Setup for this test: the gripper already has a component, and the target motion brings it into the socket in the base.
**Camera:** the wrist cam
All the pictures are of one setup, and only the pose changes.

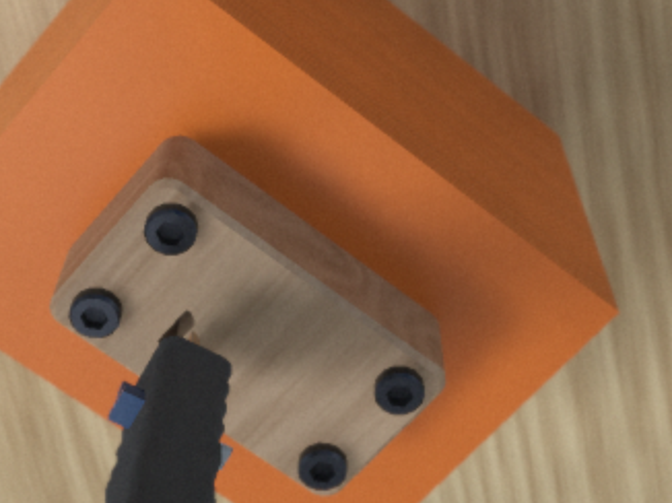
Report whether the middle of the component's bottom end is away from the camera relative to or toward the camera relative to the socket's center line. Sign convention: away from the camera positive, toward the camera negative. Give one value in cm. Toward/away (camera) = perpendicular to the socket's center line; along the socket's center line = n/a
0.10
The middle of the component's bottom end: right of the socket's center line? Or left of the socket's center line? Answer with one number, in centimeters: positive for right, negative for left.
0.17
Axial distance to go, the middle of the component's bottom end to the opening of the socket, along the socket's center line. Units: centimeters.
0.25 cm

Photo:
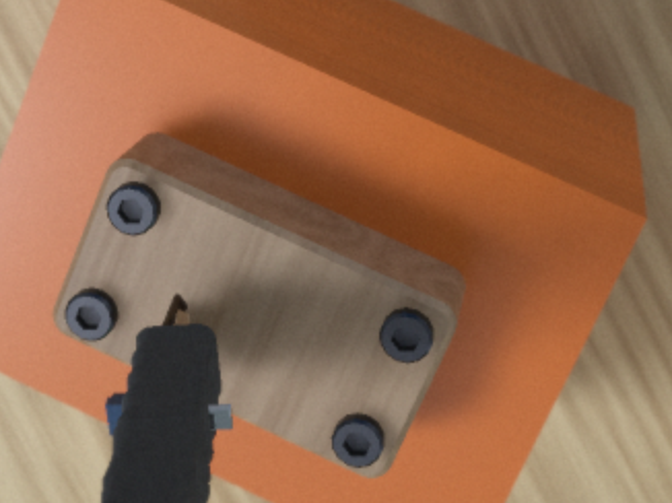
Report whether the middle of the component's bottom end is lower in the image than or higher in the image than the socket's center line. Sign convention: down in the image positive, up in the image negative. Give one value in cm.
0.11
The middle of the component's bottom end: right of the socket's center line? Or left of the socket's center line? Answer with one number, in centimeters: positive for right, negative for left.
0.17
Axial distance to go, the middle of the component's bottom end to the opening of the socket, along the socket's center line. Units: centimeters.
0.07 cm

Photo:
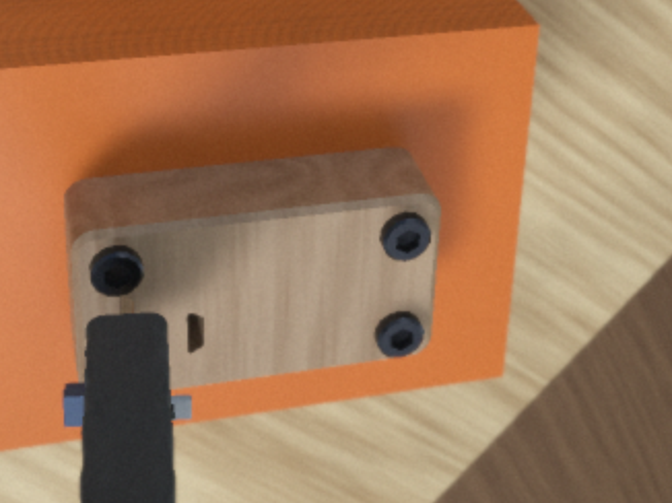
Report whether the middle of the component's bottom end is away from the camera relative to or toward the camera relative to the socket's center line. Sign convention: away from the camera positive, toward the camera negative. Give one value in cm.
-0.70
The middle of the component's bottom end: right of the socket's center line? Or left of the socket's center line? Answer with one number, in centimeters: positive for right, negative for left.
-0.81
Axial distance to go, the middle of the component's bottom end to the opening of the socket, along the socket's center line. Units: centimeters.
0.14 cm

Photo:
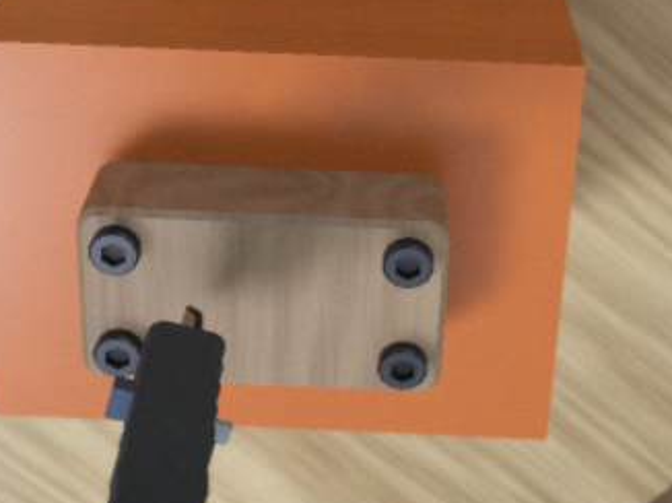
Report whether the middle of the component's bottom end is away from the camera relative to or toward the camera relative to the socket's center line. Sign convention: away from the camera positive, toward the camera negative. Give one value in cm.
-0.36
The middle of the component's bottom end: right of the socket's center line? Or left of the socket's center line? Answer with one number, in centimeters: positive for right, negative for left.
-0.11
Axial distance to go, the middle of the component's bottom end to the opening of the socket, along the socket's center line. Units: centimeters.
0.57 cm

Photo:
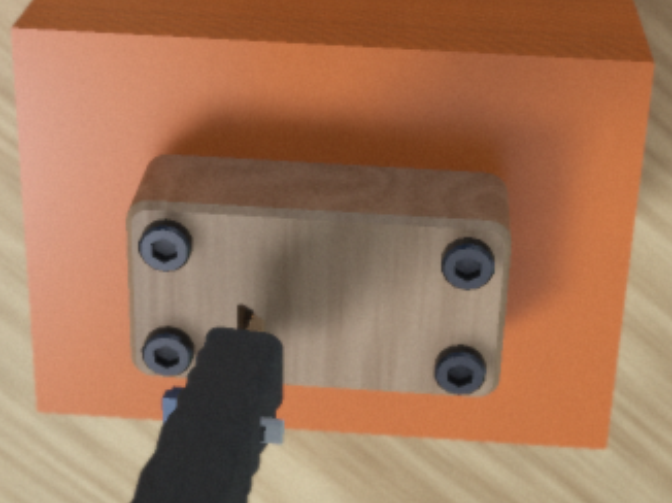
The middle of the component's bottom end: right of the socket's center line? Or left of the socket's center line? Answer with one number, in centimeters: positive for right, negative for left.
0.19
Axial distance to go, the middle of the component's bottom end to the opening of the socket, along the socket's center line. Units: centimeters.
0.16 cm

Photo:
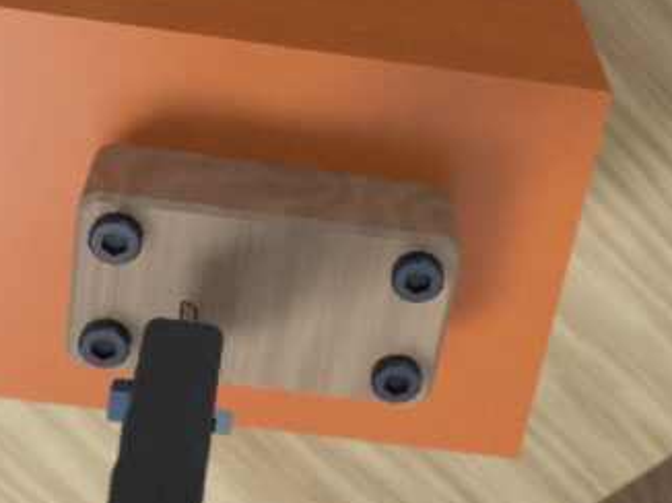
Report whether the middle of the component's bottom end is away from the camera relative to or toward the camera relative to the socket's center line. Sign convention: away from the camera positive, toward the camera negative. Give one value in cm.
-0.02
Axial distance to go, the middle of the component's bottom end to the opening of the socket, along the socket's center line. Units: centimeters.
0.02 cm

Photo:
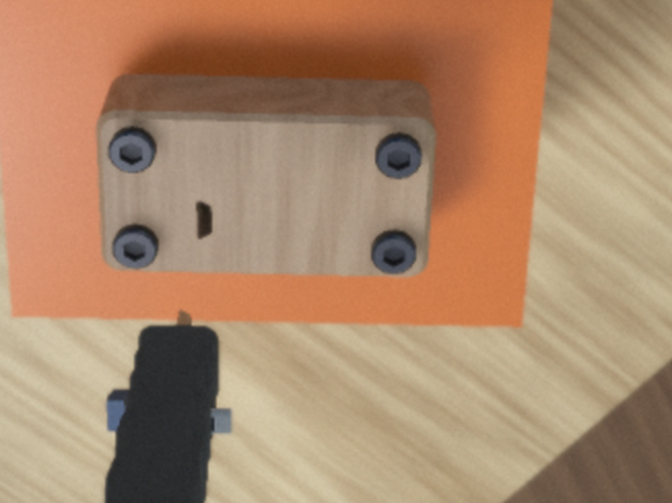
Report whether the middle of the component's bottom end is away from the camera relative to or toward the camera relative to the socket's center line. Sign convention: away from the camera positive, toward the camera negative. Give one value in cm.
0.00
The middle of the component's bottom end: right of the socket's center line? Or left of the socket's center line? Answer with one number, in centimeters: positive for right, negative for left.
0.00
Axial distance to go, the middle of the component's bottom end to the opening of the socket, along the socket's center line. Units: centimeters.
2.77 cm

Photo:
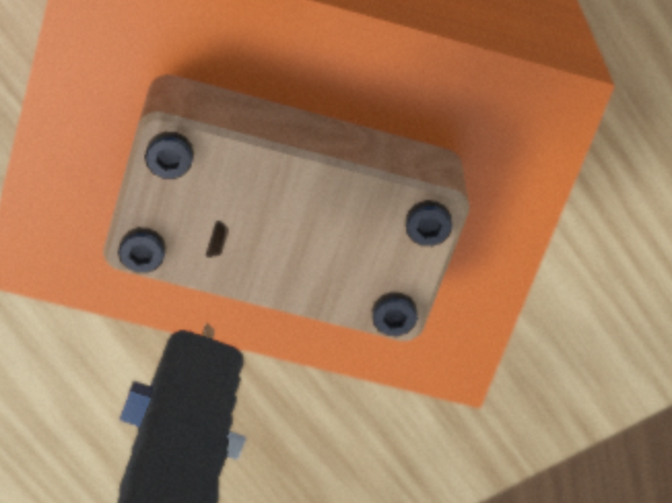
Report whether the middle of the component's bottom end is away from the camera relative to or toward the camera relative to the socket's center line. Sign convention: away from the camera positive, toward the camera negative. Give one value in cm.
0.14
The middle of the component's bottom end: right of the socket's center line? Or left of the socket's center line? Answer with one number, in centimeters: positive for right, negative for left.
0.03
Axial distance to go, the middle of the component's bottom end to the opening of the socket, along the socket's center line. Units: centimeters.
2.31 cm
